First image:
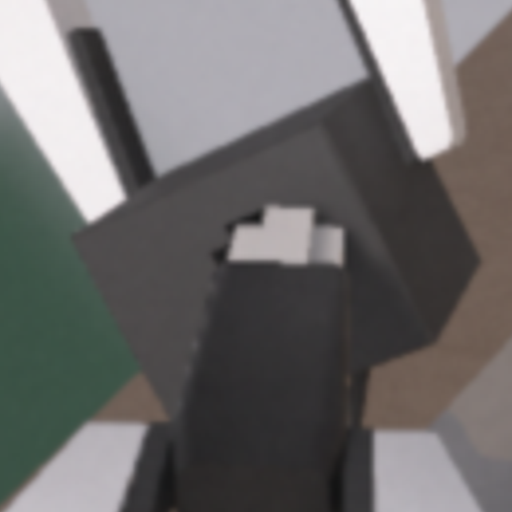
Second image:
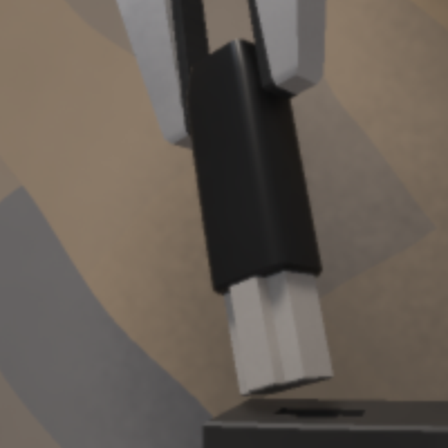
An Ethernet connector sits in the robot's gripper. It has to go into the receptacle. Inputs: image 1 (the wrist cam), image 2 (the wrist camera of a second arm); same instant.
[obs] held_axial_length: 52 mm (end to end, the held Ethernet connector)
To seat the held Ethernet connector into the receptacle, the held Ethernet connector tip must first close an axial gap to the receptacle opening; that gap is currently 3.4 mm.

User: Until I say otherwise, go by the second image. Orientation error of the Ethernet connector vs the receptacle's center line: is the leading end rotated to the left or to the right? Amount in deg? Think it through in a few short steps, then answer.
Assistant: Leading end at [286, 387]
50 mm back along its center line: [233, 71]
If it were straight, that would be at [292, 39]
The difference has a component of 62.1 px to the left
At about 6.62 px/mm, that's 62.1 / 6.62 = 9.4 mm
Its tail end leans asin(9.4 / 50) = 11° that way, so its leading end points to the right
Answer: Right, 11°

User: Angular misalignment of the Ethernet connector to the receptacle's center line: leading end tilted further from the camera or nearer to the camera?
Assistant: Nearer

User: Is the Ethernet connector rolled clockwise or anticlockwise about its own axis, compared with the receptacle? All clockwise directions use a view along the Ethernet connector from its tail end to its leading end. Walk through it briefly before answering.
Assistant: Across its leading end, its midline runs from [256, 395] to [319, 378]
Matched to the receptacle, that would run from [247, 395] to [327, 379]
So it's rolled about 29° clockwise
Answer: Clockwise
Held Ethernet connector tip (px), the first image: [289, 253]
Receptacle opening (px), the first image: [267, 261]
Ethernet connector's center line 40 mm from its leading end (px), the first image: [263, 438]
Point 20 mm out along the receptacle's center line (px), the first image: [201, 327]
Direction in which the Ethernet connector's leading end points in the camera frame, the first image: [0.03, -0.26, 0.96]
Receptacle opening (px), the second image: [320, 412]
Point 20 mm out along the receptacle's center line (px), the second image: [321, 268]
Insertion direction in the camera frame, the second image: [-0.01, 1.00, 0.03]
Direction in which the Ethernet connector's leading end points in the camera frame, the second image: [0.19, 0.97, -0.15]
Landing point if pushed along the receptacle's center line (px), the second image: [286, 411]
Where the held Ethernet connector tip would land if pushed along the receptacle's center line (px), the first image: [299, 243]
